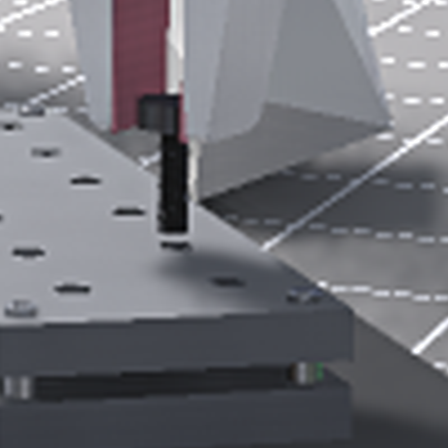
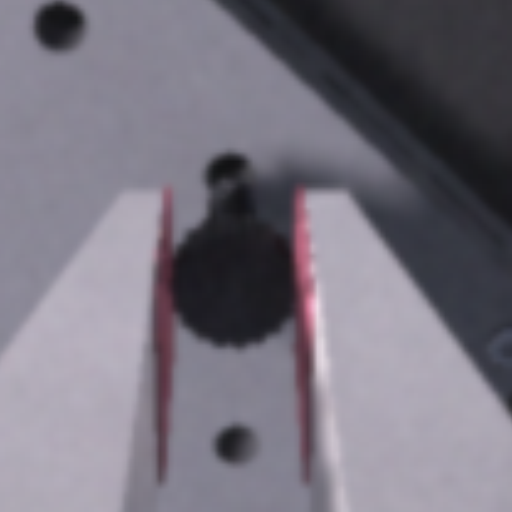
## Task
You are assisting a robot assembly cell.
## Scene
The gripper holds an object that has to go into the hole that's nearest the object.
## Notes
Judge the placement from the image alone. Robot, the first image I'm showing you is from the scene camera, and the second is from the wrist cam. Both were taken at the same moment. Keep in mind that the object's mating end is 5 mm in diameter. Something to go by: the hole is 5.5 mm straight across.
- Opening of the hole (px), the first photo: [176, 245]
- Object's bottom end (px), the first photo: [172, 231]
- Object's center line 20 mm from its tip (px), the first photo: [175, 103]
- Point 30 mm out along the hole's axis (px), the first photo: [177, 53]
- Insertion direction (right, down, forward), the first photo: [0.00, 1.00, 0.04]
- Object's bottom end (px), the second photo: [231, 199]
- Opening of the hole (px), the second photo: [230, 176]
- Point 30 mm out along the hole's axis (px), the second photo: [230, 319]
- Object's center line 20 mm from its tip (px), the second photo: [234, 289]
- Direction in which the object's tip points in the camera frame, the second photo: [-0.01, -0.43, 0.90]
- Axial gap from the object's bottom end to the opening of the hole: 0.2 cm
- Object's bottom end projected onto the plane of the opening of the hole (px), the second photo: [231, 189]
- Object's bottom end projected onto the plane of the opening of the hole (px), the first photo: [172, 247]
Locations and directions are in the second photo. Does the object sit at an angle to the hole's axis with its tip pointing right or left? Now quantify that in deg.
Left, 1 degree
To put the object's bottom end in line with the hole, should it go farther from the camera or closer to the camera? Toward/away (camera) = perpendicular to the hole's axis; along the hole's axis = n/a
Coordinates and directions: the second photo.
Closer
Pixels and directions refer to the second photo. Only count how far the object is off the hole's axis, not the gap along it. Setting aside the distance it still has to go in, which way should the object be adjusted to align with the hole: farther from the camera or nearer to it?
Nearer
